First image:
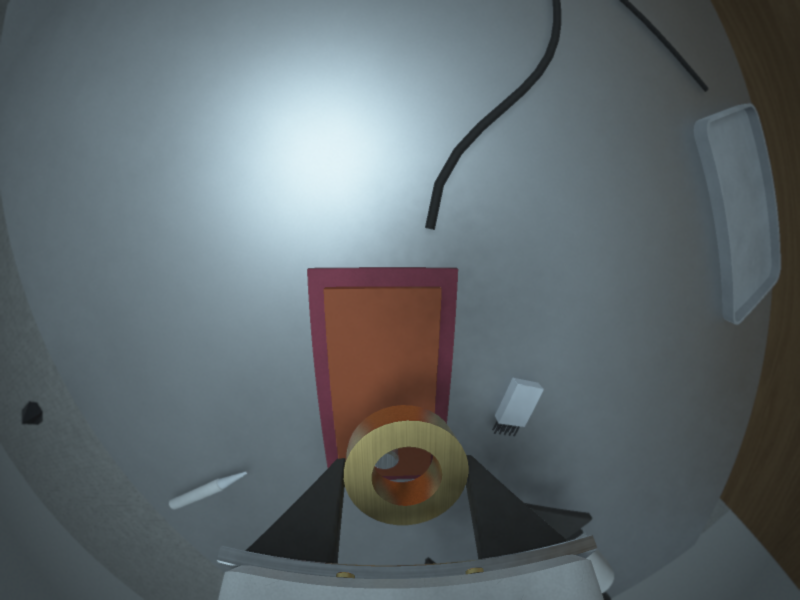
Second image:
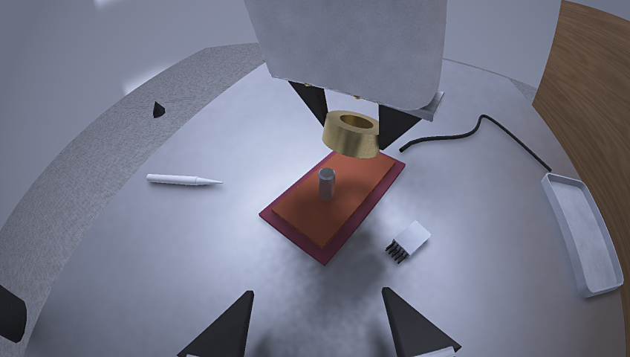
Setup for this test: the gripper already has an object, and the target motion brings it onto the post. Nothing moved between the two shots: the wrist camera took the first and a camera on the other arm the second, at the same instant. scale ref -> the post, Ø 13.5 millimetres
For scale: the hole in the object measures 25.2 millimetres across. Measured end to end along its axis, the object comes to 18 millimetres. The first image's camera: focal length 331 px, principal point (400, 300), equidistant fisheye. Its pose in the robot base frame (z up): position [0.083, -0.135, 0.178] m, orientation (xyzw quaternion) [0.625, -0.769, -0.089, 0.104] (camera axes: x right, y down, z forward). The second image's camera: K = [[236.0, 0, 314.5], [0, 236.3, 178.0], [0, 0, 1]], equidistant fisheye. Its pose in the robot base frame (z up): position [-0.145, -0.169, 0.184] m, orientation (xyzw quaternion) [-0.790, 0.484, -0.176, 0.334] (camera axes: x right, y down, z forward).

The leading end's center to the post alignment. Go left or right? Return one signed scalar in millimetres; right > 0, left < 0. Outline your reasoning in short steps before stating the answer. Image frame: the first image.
Leading end at (402, 456), post at (384, 461)
Gap along the axis ≈ 18.7 mm
Pushed straight on, it lands at (400, 428)
Its miss has a component of 17.0 px right
Scale that way ≈ 2.15 px/mm
Offset = 17.0 / 2.15 = 7.9 mm
Answer: -7.9

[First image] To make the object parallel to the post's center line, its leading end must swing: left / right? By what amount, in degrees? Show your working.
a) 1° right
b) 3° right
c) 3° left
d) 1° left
Leading end at (402, 456)
10 mm back along its center line: (404, 467)
If it were straight, that would be at (403, 473)
The difference has a component of 1.2 px right
At about 2.65 px/mm, that's 1.2 / 2.65 = 0.5 mm
Its rear end leans asin(0.5 / 10) = 3° that way, so its leading end points left
Answer: b

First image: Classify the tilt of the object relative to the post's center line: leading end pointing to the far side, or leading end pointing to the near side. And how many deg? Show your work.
If it were straight, the object would be seen about 43° from end-on
It's seen about 27° from end-on
Its rear end leans 43 - 27 = 16° to the near side, so its leading end points to the far side
Answer: Far side, 16°

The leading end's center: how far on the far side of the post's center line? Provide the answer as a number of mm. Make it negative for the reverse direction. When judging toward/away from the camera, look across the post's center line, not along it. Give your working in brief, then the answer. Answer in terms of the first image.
The first image: leading end at (402, 456), post at (384, 461)
The second image: leading end at (350, 143), post at (326, 172)
Let g be the gap along the axis, d the offset away from the first image's camera, and s the offset to the right in the first image
s ≈ 7.9 mm
In the first image it looks -2.1 mm out along the axis: 0.69 g + 0.73 d - 0.03 s = -2.1
In the second image it looks 21.5 mm out along the axis: 0.72 g - 0.56 d - 0.42 s = 21.5
Solving: g = 18.7 mm, d = -20.2 mm
Answer: -20.2

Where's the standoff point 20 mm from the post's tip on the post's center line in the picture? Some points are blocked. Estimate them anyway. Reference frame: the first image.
(385, 491)

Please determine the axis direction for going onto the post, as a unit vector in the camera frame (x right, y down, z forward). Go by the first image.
[-0.05, -0.27, 0.96]

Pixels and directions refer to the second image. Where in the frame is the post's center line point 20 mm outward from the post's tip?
(326, 152)

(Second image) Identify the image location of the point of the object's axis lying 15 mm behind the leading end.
(355, 125)

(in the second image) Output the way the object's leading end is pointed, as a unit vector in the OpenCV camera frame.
[-0.17, 0.81, 0.56]

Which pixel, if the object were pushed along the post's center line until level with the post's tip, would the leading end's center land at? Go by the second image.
(349, 162)

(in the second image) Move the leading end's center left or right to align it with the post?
Left
